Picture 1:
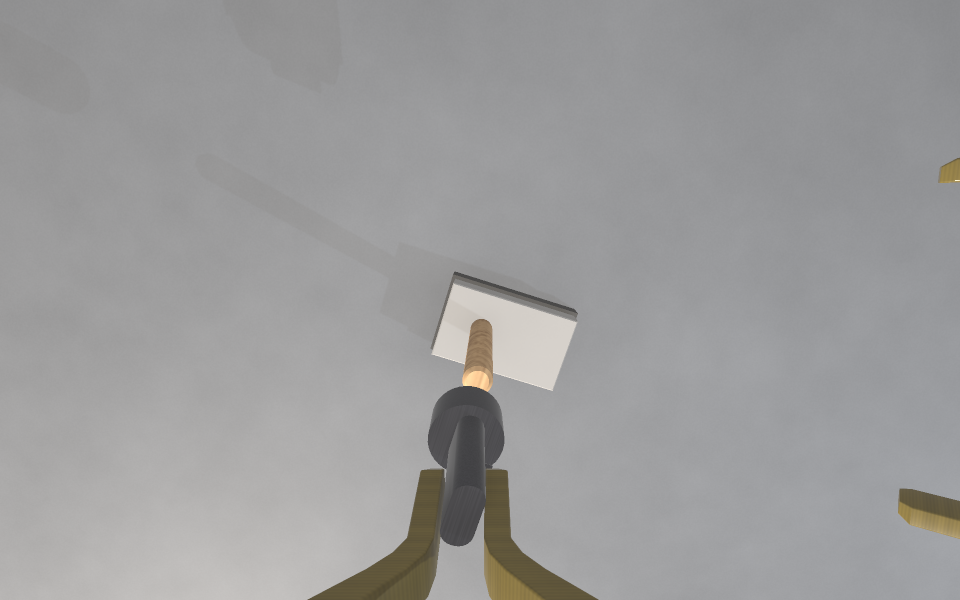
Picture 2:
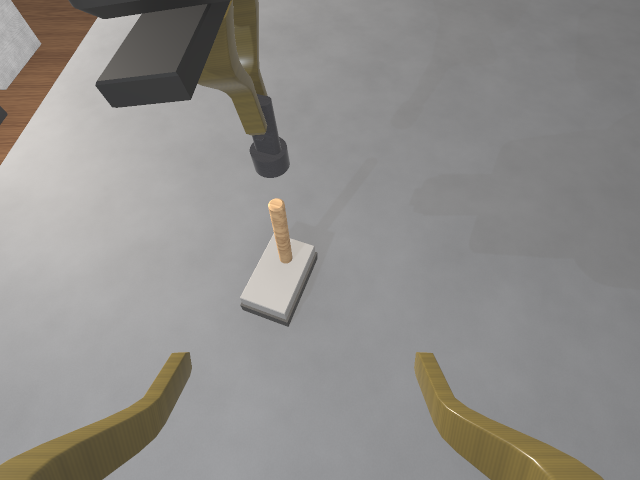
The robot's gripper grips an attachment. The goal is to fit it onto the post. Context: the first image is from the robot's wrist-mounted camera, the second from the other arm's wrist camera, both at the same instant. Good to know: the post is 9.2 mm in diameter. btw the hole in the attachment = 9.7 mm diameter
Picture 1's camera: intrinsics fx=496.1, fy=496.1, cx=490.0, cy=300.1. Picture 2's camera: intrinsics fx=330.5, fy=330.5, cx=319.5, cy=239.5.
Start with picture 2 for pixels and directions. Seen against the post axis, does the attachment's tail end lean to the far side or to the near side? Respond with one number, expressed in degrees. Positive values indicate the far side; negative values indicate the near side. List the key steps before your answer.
If it were straight, the attachment would be seen about 45° from end-on
It's seen about 44° from end-on
Its tail end leans 45 - 44 = 1° to the near side, so its leading end points to the far side
Answer: -1
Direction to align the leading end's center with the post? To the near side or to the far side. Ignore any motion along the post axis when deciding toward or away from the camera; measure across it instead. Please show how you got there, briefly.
Picture 2: leading end at [272, 164], post at [276, 203]
Picture 1: leading end at [467, 418], post at [477, 381]
Let g be the gap along the axis, d the offset away from picture 2's camera, and s the offset to the right in picture 2
s ≈ 1.5 mm
In picture 2 it looks 18.5 mm out along the axis: 0.62 g + 0.78 d - 0.01 s = 18.5
In picture 1 it looks -1.9 mm across the axis (right is positive): -0.95 d - 0.32 s = -1.9
Solving: g = 28.0 mm, d = 1.5 mm
Answer: near side
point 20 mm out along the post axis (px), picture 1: [475, 409]
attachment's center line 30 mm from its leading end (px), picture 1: [463, 494]
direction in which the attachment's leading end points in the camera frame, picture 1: [-0.02, -0.24, 0.97]
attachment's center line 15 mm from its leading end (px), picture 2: [266, 141]
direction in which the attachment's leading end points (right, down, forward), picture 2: [0.05, 0.51, 0.86]
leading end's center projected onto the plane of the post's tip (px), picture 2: [278, 201]
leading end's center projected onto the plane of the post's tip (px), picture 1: [471, 378]
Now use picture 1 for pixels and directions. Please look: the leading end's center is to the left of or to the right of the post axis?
left
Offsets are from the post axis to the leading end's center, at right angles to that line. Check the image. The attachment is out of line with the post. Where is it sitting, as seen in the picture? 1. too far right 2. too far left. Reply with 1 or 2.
2
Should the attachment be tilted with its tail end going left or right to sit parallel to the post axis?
left
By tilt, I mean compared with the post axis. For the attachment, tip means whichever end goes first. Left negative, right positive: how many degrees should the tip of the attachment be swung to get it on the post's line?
2°
